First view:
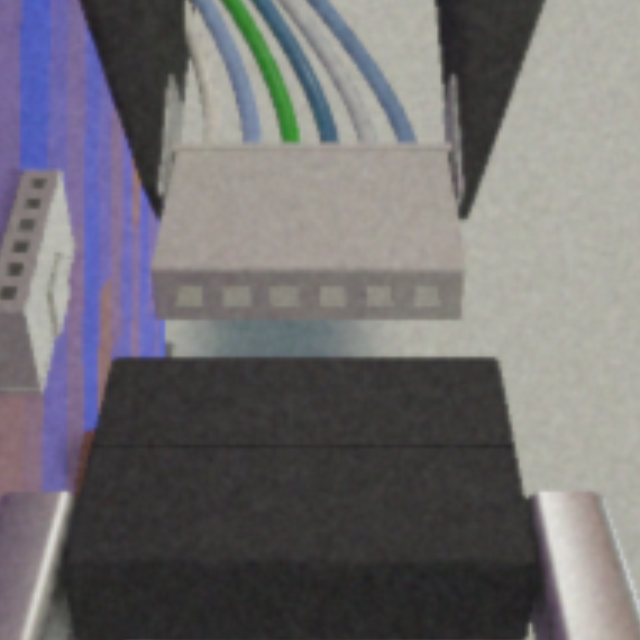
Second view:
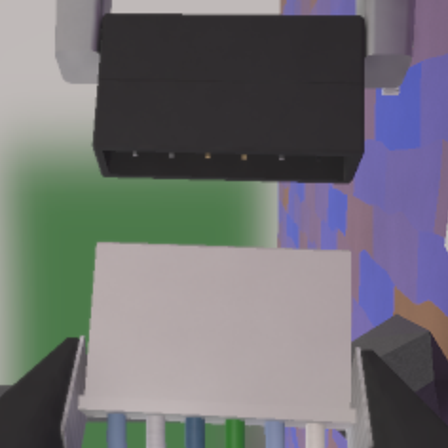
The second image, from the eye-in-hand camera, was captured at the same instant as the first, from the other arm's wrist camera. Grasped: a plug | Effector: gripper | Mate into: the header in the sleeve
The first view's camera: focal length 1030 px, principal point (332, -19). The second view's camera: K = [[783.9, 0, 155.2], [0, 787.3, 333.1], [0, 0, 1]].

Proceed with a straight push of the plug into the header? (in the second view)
Yes. It's lined up and straight, so guide it straight in.

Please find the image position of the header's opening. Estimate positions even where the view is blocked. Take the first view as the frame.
(306, 393)

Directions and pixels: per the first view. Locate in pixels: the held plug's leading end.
(308, 296)

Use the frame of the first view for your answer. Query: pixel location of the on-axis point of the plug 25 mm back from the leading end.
(312, 172)

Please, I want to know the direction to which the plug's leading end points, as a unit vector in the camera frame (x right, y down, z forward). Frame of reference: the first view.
[0.00, 0.45, -0.89]

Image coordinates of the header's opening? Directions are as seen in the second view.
(225, 166)

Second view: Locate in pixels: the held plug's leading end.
(221, 254)

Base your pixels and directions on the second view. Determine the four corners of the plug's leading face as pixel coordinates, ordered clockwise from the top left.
(96, 241), (351, 249), (342, 267), (104, 258)

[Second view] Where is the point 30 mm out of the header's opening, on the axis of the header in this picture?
(218, 346)

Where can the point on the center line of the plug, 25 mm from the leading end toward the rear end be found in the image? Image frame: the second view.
(215, 411)

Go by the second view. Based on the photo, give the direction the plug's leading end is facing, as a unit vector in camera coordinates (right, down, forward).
[0.06, -0.97, 0.23]

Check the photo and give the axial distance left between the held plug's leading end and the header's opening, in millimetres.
15.1 mm

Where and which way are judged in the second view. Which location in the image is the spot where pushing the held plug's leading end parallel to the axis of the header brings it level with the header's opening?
(225, 166)

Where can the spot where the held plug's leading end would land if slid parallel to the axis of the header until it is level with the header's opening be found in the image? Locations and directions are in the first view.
(306, 393)
